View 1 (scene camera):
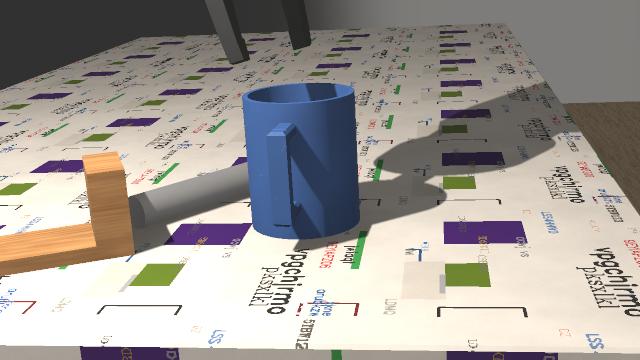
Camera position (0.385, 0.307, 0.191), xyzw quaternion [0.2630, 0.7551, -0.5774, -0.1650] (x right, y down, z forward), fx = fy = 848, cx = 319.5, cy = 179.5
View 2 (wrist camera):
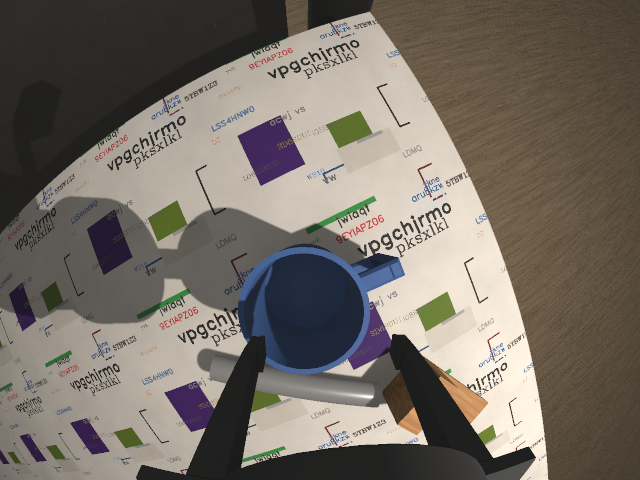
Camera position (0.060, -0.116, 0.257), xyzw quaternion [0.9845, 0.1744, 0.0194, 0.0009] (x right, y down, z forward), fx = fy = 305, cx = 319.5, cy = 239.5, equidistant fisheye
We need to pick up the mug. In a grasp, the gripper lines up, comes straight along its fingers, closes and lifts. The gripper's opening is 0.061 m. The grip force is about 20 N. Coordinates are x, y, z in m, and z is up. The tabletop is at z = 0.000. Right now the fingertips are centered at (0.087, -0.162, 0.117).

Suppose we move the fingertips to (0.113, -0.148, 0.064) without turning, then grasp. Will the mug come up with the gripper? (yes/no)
yes

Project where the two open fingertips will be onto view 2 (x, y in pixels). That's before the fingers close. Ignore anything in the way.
(321, 311) and (411, 309)

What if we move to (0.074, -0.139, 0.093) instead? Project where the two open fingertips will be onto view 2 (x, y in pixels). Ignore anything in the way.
(263, 285) and (374, 285)

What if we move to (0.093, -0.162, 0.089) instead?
(283, 332) and (388, 330)

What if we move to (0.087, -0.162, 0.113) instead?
(266, 342) and (388, 341)

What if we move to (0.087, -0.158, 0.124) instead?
(266, 342) and (397, 340)
